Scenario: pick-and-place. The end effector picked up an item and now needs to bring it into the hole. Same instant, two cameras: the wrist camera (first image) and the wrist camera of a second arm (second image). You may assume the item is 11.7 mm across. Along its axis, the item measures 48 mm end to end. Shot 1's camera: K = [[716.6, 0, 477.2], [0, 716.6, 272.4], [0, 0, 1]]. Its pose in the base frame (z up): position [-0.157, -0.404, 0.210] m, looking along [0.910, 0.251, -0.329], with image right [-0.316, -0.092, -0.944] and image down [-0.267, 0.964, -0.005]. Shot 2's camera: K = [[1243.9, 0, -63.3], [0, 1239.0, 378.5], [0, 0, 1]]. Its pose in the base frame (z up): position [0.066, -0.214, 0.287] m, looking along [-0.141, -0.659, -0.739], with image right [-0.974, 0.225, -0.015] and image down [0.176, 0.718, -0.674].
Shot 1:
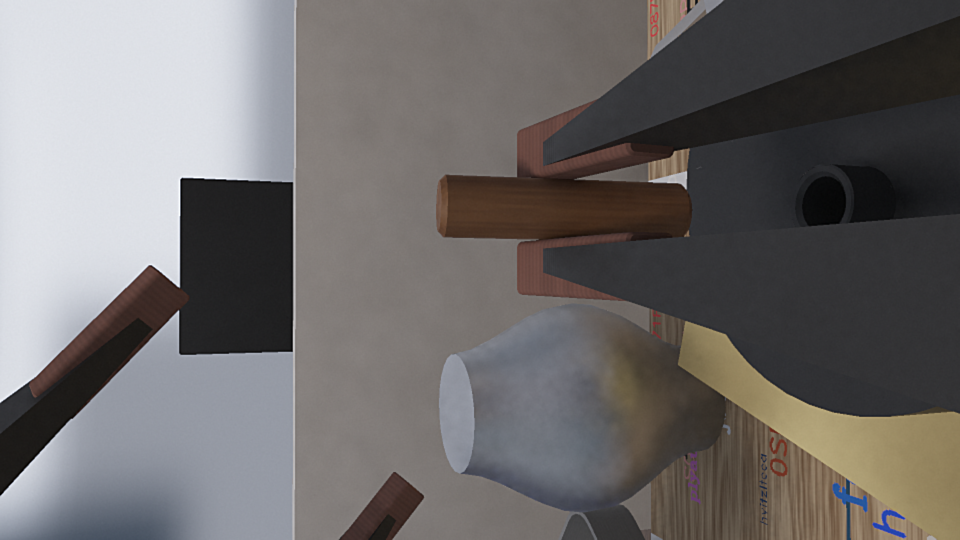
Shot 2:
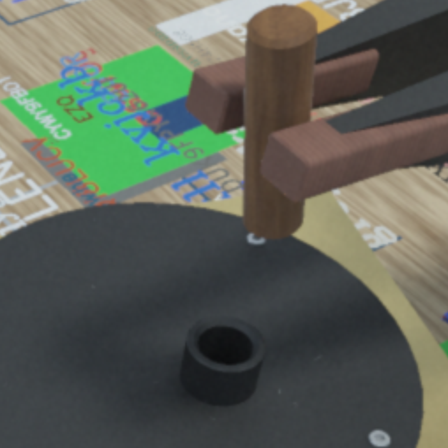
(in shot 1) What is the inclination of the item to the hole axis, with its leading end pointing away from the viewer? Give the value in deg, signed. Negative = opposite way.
-10

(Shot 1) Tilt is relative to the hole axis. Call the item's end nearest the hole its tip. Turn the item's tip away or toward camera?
away

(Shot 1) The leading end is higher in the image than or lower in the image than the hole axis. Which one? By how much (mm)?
3.0 mm lower

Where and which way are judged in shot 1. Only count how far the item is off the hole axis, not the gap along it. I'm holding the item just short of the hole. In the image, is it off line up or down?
down

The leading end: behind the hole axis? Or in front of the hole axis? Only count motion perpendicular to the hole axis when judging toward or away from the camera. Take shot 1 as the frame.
In front

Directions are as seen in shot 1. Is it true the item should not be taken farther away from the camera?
No
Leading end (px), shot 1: (681, 213)
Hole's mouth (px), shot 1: (819, 204)
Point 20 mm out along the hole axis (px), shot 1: (743, 200)
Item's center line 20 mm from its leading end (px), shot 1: (582, 210)
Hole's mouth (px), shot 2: (226, 342)
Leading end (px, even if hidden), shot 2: (272, 221)
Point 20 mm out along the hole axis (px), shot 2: (241, 275)
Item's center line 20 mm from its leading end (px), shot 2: (276, 145)
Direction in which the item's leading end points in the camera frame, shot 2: [0.18, 0.60, 0.78]
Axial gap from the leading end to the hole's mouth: 36.3 mm
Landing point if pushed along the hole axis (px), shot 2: (242, 348)
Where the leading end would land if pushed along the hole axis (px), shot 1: (826, 218)

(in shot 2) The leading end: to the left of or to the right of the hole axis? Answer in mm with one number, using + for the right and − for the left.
+3.6

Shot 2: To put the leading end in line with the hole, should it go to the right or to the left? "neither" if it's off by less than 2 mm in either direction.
Left
